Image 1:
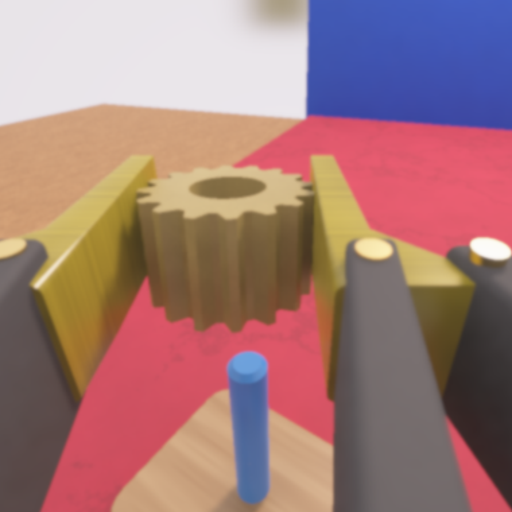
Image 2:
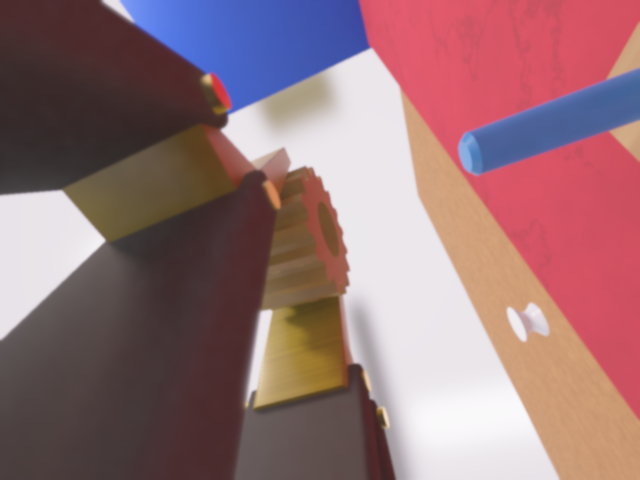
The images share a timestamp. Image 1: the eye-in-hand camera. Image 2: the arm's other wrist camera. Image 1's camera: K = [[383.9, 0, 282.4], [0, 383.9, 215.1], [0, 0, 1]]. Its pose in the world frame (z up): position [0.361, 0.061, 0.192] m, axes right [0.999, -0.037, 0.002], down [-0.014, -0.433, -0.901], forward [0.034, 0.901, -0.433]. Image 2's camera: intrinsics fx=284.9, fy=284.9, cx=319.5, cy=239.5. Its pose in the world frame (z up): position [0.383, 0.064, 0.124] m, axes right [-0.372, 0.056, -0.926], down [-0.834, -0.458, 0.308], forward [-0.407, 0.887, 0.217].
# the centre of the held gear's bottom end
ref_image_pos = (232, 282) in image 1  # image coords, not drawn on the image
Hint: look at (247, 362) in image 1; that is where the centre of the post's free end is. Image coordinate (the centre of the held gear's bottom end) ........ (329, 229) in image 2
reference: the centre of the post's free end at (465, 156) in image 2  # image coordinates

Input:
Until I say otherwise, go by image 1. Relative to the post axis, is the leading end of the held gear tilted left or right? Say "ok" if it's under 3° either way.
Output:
ok

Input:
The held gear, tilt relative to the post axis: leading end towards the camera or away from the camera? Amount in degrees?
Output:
towards, 4°

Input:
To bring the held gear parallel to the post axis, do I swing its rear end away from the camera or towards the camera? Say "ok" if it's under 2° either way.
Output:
towards

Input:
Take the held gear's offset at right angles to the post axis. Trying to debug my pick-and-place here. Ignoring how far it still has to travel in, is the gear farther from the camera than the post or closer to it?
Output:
Closer

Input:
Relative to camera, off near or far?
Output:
Near
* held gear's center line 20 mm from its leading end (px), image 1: (228, 203)
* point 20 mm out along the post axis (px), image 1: (244, 314)
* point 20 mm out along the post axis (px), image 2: (400, 179)
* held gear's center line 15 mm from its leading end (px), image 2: (282, 243)
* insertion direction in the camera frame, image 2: [0.93, -0.31, -0.22]
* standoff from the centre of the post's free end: 44.3 mm
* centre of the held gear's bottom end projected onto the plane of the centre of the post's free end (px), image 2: (492, 173)
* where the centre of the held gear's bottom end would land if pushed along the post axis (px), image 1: (240, 408)

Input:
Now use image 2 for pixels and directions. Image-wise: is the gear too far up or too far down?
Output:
Too far down

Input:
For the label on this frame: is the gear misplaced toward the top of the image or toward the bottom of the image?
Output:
Bottom
